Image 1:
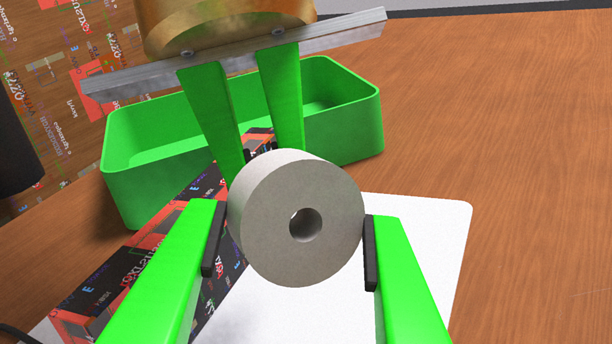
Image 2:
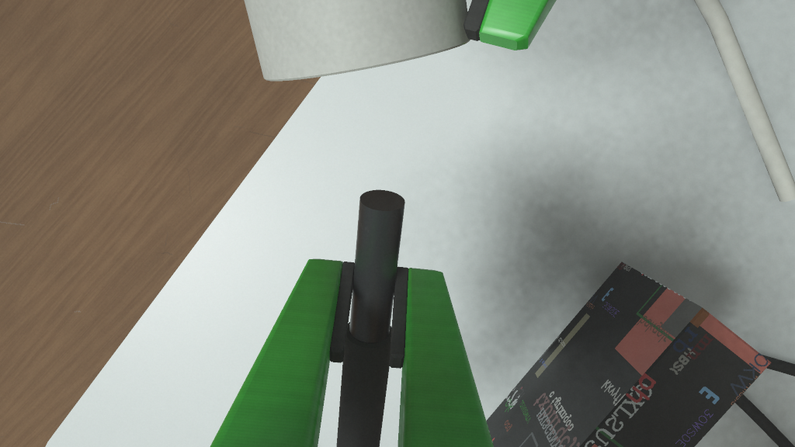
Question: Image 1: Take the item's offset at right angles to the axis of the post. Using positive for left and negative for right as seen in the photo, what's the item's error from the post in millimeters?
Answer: -3.8 mm
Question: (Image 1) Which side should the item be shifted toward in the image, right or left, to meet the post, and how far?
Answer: Left, 3.8 mm
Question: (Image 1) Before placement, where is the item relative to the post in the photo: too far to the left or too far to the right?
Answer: It's too far to the right.
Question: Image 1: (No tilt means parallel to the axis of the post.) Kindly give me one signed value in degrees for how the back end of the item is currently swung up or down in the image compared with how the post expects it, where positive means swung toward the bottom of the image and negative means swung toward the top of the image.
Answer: +4°
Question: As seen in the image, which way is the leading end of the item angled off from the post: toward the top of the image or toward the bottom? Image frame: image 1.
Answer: top
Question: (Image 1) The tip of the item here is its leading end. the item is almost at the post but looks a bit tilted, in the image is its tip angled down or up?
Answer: its tip is angled up.
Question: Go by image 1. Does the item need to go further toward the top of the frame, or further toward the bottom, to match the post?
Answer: Further toward the bottom
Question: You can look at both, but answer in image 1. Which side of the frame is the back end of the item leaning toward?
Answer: Right
